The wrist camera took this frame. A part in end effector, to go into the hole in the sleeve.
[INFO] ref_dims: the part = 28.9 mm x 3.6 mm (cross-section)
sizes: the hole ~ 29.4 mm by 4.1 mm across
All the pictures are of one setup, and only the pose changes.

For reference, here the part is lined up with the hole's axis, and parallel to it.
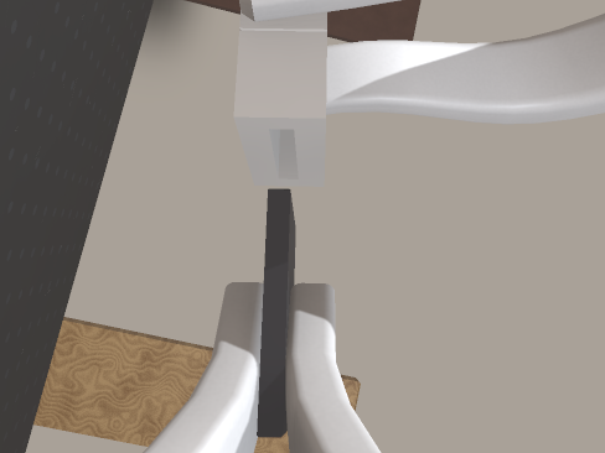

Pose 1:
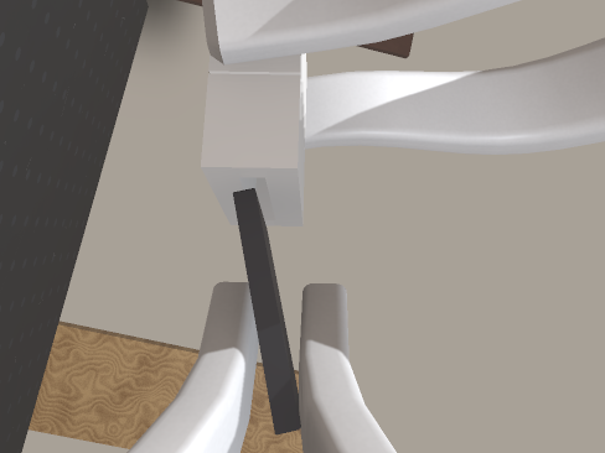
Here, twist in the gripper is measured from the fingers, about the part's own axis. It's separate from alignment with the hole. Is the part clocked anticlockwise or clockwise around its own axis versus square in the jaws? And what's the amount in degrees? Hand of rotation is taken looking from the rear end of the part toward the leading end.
0°
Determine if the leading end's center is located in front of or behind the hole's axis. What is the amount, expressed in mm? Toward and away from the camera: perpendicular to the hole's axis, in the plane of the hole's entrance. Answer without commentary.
2 mm behind
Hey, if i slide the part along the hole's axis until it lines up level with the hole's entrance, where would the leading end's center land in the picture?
(252, 204)
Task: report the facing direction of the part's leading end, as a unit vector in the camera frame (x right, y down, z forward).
[-0.21, -0.90, 0.38]

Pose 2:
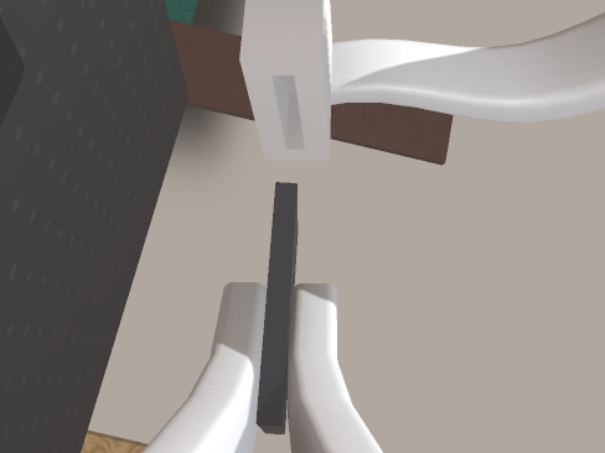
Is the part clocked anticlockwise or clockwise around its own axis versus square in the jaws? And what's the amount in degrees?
1° clockwise
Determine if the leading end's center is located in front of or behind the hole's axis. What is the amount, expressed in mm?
4 mm in front
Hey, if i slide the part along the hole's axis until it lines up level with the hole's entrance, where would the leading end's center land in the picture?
(293, 104)
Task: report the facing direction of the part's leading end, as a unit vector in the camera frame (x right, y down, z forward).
[0.05, -0.89, 0.46]

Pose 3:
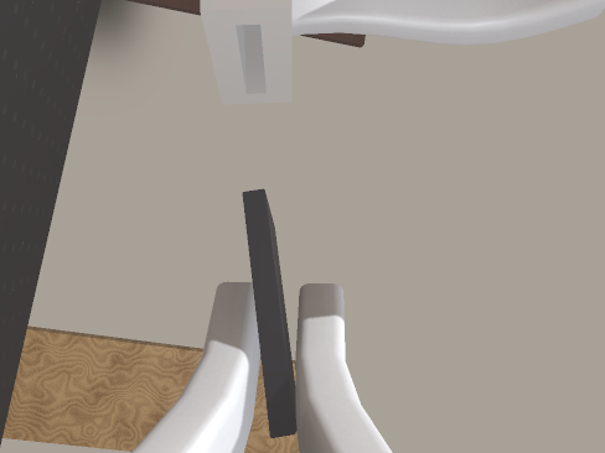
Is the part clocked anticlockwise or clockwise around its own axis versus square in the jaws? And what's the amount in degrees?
0°
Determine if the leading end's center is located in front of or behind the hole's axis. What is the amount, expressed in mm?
6 mm behind
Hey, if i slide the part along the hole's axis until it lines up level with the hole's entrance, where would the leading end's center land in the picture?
(256, 75)
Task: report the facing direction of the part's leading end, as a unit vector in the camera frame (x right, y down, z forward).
[-0.15, -0.92, 0.37]

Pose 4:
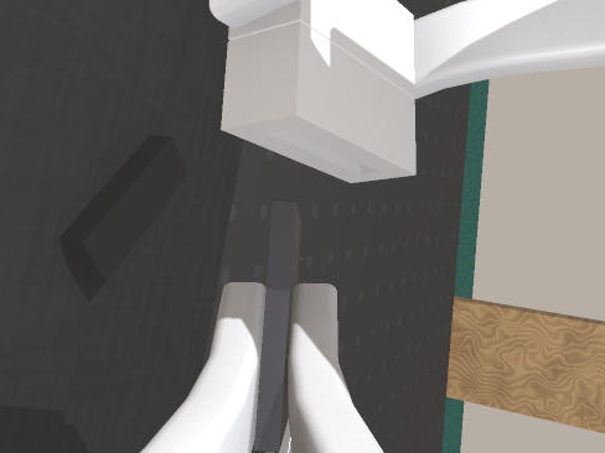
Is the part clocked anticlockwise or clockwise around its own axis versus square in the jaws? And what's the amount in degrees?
0°
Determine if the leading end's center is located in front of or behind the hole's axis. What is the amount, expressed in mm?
4 mm behind
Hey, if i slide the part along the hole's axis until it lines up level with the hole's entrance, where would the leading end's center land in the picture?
(290, 159)
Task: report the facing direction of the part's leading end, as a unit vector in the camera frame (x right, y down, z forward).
[0.06, -0.96, 0.26]

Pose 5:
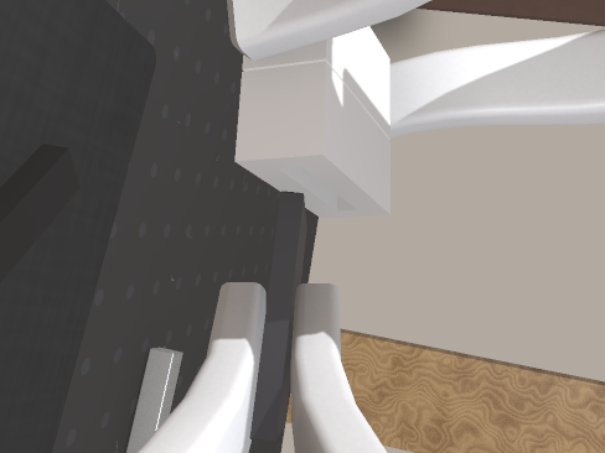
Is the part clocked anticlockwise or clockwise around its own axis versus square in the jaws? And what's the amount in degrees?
0°
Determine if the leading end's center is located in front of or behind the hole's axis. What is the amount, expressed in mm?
2 mm behind
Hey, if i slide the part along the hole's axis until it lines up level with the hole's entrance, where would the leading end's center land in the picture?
(296, 192)
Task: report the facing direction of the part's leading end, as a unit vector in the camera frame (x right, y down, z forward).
[0.10, -0.93, 0.35]

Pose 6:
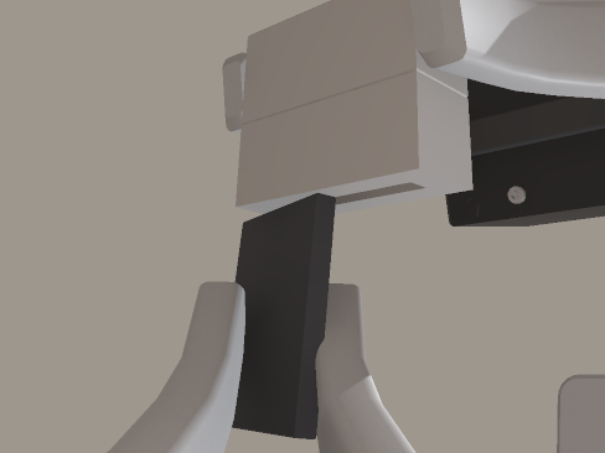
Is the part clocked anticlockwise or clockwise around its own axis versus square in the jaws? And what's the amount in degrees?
30° clockwise
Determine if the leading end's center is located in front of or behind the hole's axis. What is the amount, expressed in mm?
8 mm behind
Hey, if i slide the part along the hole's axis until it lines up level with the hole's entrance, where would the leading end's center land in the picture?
(285, 208)
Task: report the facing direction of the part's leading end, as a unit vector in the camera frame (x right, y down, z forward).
[0.09, -0.92, 0.39]

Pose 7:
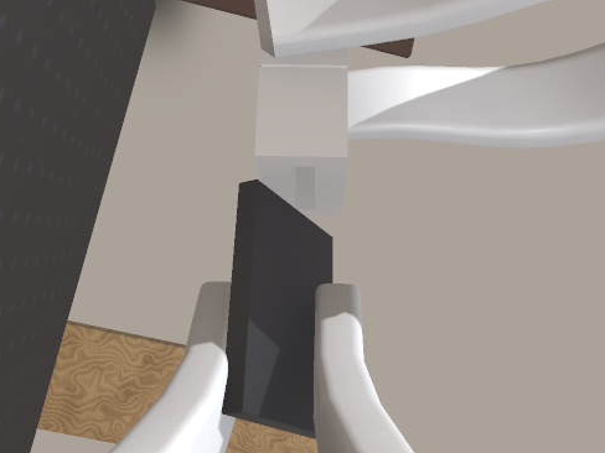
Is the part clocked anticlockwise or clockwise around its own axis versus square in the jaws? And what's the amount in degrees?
27° anticlockwise
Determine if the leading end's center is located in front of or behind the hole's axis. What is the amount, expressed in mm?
2 mm behind
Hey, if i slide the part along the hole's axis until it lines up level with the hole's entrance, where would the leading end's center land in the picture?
(290, 192)
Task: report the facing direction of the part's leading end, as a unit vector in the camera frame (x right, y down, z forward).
[0.01, -0.85, 0.53]
